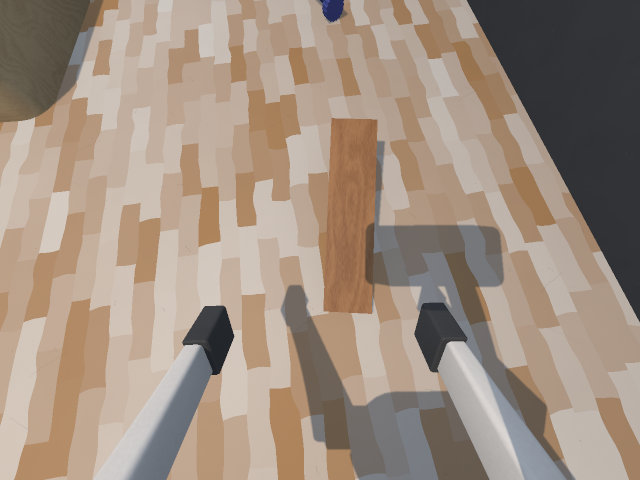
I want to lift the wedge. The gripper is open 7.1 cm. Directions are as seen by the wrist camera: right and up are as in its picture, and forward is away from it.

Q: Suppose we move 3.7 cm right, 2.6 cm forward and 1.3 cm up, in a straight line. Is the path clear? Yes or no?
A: Yes

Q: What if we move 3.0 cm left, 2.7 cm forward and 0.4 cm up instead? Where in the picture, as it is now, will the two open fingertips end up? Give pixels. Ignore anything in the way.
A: (193, 294) and (333, 292)

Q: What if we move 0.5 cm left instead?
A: (216, 321) and (403, 319)

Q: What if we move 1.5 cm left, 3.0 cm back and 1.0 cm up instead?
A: (119, 327) and (408, 323)
